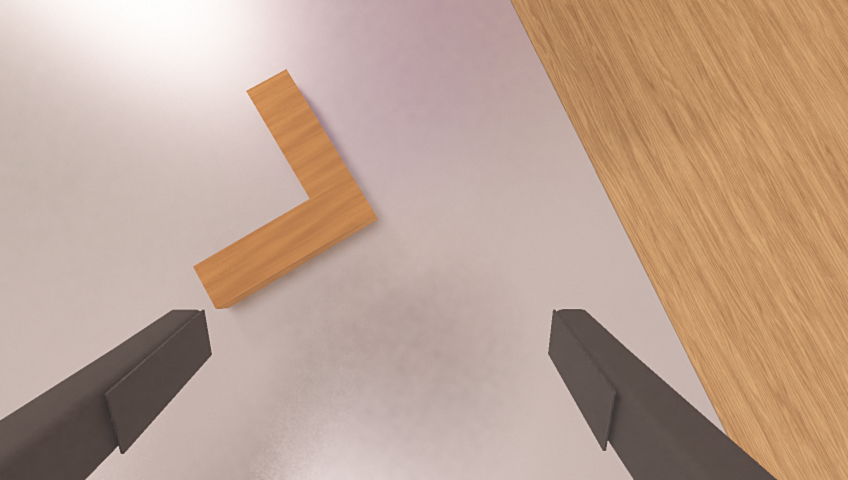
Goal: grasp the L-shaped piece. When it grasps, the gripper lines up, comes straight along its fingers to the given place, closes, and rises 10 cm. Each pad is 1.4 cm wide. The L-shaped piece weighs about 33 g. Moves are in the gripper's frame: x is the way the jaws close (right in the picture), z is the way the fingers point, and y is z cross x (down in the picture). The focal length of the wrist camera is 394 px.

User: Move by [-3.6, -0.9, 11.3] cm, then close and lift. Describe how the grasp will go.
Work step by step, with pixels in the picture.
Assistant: Open fingertips: [245, 211] and [418, 211]
Their height above the table: 0.7 cm
Way in: clear.
The fingers overlap it by 1.0 cm from their tips.
Width at the pads: 5.6 cm
Once gripped, the pads press on it about 25° from head-on.
Weight: about 33 g
Center of mass: [294, 195]
The pads can hold that.
Answer: It's held firmly, and lifts cleanly.

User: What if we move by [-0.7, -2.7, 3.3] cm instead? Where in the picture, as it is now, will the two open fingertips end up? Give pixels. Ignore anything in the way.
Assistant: [225, 209] and [504, 210]

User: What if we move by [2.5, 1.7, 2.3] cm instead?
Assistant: [324, 343] and [597, 343]
